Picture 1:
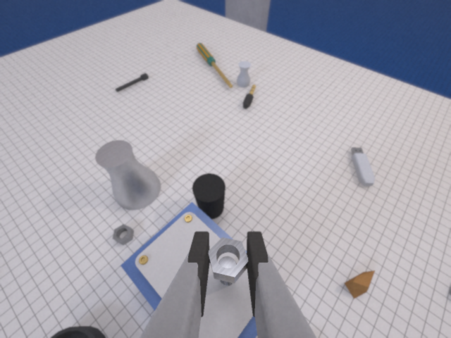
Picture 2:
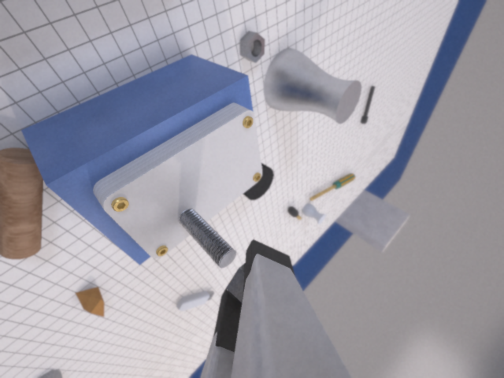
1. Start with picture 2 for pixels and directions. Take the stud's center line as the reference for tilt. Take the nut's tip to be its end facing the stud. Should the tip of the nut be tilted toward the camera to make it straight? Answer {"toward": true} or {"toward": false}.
{"toward": false}

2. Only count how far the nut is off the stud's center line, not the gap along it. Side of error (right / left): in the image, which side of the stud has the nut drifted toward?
Left

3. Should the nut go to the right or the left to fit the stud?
It should go to the right.

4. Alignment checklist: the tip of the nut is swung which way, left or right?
left

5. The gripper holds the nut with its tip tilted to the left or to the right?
The tip is tilted to the left.

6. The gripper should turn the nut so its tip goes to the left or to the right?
So the tip goes to the right.
